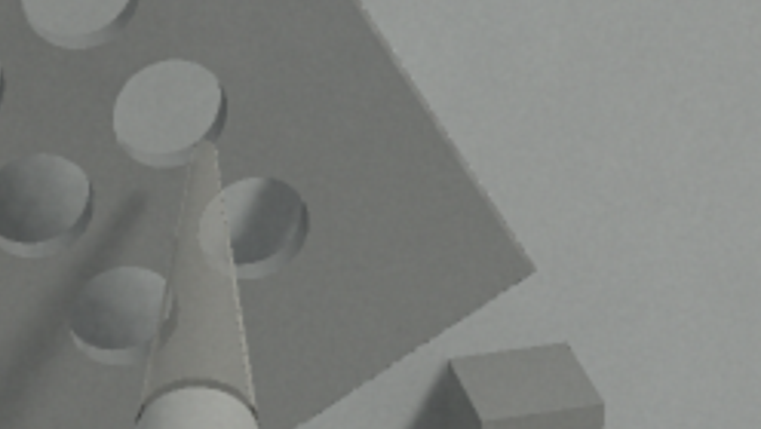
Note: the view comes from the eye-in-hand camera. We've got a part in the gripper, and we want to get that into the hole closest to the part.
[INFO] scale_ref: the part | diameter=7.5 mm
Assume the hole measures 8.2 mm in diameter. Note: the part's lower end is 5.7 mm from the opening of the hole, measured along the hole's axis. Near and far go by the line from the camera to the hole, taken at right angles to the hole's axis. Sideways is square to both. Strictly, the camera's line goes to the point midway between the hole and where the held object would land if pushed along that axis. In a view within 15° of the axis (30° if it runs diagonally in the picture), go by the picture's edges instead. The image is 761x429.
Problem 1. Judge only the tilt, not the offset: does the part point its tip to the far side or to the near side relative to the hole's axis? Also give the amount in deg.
Near side, 2°
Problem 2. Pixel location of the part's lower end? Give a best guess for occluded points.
(204, 149)
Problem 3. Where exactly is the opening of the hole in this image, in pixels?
(170, 114)
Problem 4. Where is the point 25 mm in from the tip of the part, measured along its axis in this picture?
(198, 372)
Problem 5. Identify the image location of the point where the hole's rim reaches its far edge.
(191, 161)
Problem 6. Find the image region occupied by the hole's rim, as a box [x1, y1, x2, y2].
[113, 60, 226, 167]
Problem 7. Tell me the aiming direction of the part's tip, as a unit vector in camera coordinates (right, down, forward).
[0.05, -0.69, 0.72]
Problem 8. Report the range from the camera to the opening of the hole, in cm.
20.5 cm
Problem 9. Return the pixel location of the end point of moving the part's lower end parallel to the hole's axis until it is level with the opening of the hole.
(188, 114)
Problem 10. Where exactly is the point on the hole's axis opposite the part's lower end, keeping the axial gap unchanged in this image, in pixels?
(186, 149)
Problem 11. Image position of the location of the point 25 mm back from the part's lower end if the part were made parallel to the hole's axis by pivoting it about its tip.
(284, 323)
